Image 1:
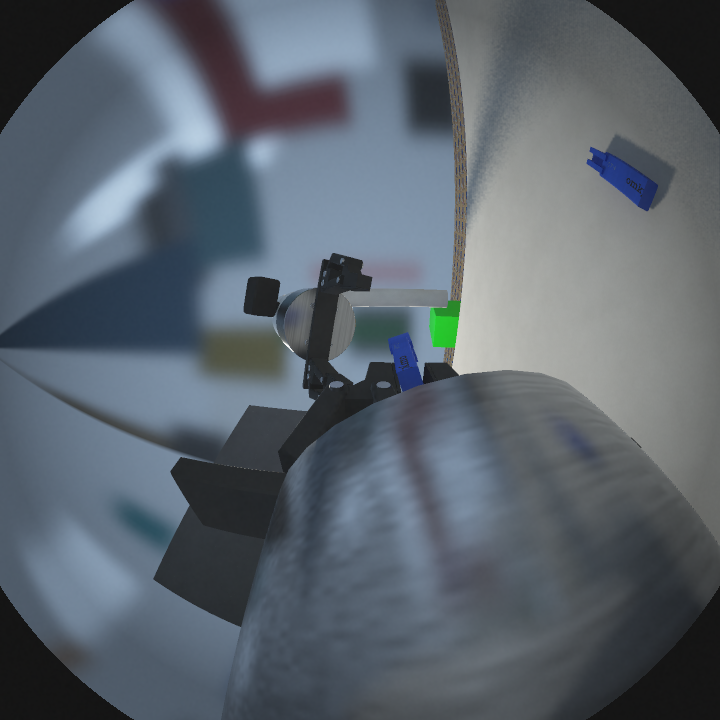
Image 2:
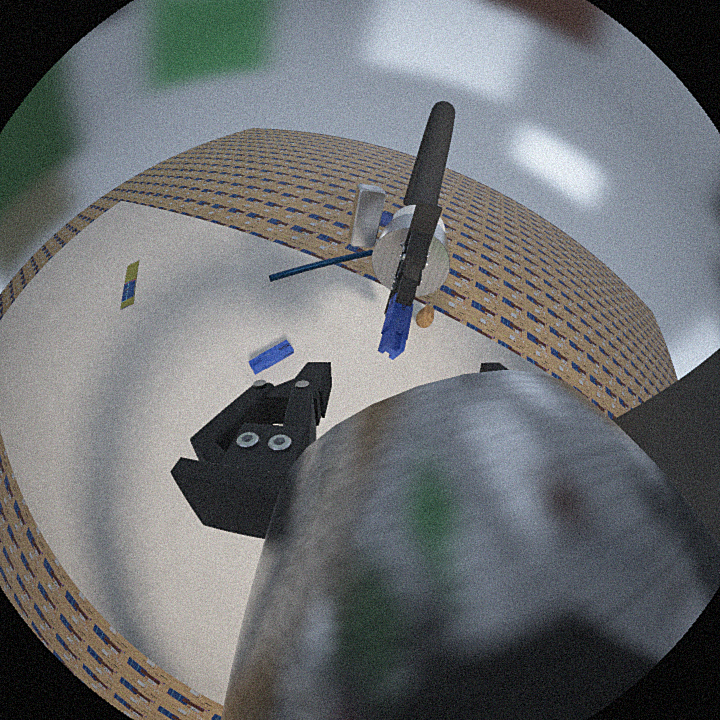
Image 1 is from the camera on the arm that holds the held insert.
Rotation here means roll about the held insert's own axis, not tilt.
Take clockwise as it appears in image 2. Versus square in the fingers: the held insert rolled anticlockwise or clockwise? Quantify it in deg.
Clockwise, 21°
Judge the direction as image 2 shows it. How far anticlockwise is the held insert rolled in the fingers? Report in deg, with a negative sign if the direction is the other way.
-21
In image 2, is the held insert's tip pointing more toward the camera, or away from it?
Toward
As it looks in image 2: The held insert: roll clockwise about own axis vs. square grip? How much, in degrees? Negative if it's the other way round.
21
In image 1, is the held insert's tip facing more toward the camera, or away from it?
Away
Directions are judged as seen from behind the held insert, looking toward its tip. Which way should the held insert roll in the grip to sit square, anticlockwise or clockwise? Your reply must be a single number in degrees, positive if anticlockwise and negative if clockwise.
-21
